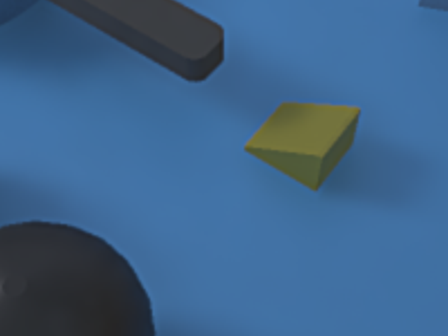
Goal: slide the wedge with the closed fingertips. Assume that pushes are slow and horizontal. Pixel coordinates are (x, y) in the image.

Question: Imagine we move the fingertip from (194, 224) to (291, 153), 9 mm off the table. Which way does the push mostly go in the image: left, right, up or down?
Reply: right

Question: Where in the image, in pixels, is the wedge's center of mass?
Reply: (309, 140)

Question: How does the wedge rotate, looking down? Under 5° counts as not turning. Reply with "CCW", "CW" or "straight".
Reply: straight
